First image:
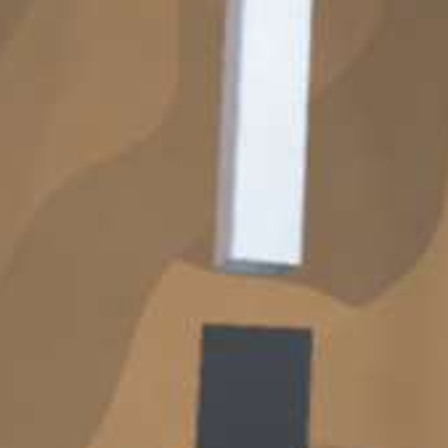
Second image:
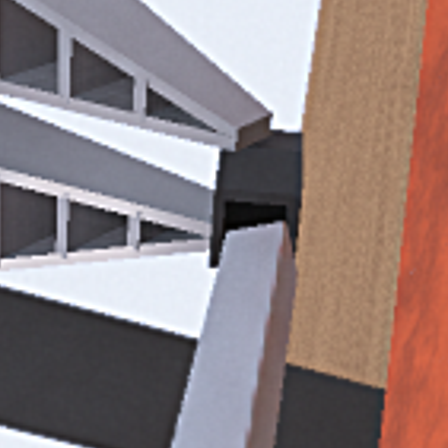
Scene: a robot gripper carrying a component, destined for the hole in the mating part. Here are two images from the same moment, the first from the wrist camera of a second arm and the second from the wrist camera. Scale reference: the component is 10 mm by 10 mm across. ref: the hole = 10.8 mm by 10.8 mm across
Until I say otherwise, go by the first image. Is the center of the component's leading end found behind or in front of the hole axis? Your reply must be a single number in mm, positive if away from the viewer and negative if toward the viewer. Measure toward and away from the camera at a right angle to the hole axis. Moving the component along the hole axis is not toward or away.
2

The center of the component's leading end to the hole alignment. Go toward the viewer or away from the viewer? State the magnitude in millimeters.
2 mm toward

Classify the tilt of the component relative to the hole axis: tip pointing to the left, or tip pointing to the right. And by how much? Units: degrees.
0.2° right

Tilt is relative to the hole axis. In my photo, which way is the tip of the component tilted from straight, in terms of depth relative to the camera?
Away from the camera

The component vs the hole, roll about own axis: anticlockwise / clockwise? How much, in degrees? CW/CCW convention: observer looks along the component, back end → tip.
17.6° anticlockwise
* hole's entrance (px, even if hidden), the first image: [257, 334]
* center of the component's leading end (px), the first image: [257, 266]
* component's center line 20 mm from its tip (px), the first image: [263, 125]
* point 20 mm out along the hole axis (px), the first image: [264, 192]
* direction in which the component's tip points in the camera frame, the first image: [-0.04, 1.00, -0.06]
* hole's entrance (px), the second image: [254, 233]
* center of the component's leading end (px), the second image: [262, 254]
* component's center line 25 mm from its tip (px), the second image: [248, 324]
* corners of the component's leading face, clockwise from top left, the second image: [225, 232], [286, 221], [298, 277], [239, 287]
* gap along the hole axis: 10 mm
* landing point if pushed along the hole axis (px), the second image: [263, 230]
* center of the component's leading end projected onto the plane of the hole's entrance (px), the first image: [253, 336]
